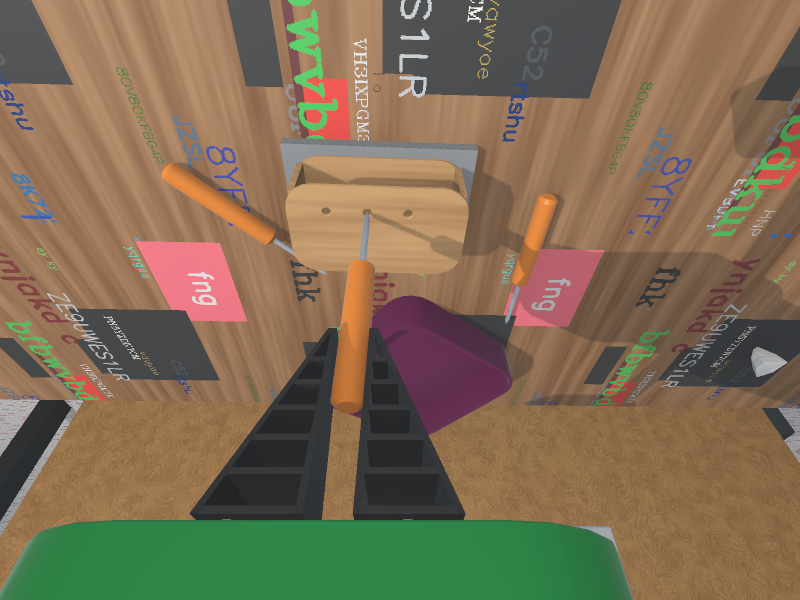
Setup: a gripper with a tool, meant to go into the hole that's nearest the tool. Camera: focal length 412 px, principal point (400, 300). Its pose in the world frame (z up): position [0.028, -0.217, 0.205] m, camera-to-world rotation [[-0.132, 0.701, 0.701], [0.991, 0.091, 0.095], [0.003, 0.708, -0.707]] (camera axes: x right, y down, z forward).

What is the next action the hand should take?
It's lined up and straight, so push it straight in.

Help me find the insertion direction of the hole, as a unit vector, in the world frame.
[0.00, 0.00, -1.00]

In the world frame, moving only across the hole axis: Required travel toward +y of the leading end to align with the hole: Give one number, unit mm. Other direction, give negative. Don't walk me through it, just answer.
0.0

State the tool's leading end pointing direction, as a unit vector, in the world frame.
[0.00, 0.00, -1.00]

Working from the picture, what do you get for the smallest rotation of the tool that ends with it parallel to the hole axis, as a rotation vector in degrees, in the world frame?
[0, 0, 0]

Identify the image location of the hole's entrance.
(367, 213)

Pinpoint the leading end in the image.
(367, 212)

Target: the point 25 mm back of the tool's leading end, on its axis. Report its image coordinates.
(364, 245)

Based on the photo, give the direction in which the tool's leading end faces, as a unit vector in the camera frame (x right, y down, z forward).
[0.00, -0.71, 0.71]

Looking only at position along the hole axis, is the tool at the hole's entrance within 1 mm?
Yes

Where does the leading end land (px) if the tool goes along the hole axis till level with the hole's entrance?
(367, 212)

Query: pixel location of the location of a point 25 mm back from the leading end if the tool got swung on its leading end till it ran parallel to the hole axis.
(364, 245)
